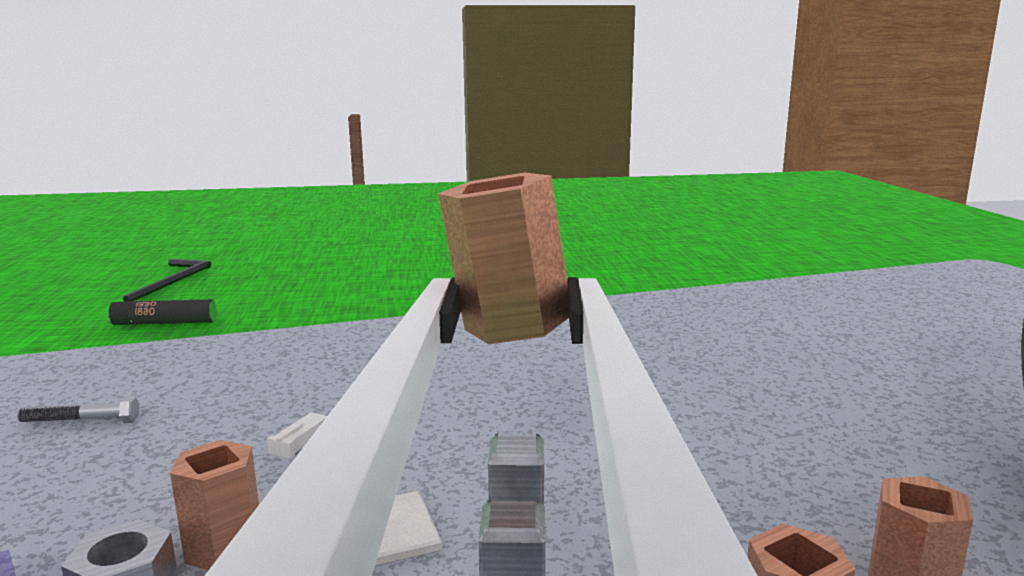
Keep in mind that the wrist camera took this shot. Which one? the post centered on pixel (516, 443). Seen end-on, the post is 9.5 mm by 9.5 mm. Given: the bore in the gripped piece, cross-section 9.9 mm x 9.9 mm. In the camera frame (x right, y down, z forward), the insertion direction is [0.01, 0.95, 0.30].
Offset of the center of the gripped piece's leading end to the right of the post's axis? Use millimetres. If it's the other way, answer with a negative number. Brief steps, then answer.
Lower end at (518, 324), post at (516, 443)
Gap along the axis ≈ 19.1 mm
Pushed straight on, it lands at (519, 422)
Its miss has a component of 2.8 px right
Scale that way ≈ 5.65 px/mm
Offset = 2.8 / 5.65 = 0.5 mm
So: 0.5
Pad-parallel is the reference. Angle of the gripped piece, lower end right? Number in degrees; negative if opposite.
9
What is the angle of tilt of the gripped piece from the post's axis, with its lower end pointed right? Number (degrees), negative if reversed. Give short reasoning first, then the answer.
Lower end at (518, 324)
20 mm back along its center line: (498, 212)
If it were straight, that would be at (517, 211)
The difference has a component of 18.8 px left
At about 6.01 px/mm, that's 18.8 / 6.01 = 3.1 mm
Its back end leans asin(3.1 / 20) = 9° that way, so its lower end points right
So: 9
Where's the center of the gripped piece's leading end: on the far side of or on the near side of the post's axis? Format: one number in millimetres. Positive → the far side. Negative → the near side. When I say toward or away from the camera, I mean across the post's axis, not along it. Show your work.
Lower end at (518, 324), post at (516, 443)
Gap along the axis ≈ 19.1 mm
Pushed straight on, it lands at (519, 422)
Its miss has a component of 20.5 px to the far side
Scale that way ≈ 2.71 px/mm
Offset = 20.5 / 2.71 = 7.6 mm
So: 7.6
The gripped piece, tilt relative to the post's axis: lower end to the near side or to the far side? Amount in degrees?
0°
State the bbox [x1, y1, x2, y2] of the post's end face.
[492, 432, 539, 455]
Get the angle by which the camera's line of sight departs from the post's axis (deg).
61°
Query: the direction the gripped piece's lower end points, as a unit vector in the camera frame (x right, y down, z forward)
[0.17, 0.94, 0.29]
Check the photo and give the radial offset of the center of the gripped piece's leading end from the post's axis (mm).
7.6 mm
